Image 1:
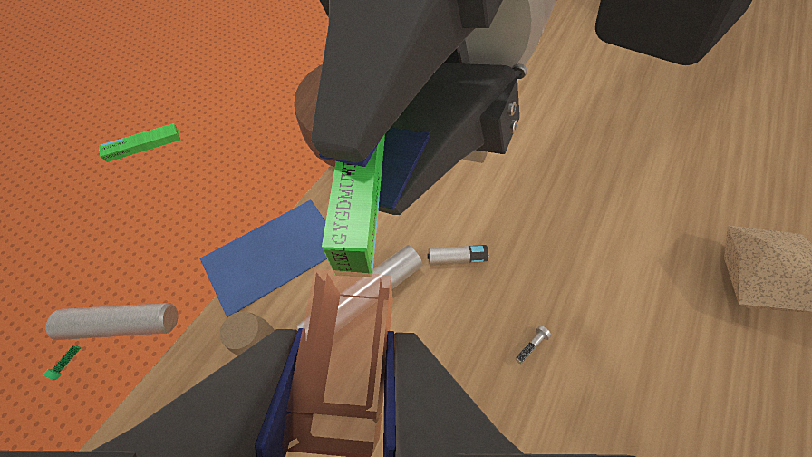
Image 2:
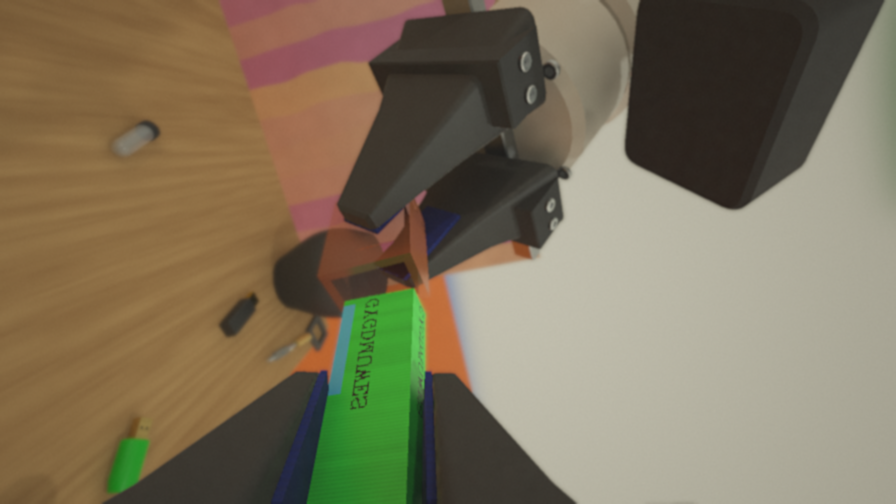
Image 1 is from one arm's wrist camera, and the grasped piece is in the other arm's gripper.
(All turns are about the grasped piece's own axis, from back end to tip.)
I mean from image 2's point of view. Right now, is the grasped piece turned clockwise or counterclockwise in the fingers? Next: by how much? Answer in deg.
counterclockwise, 19°
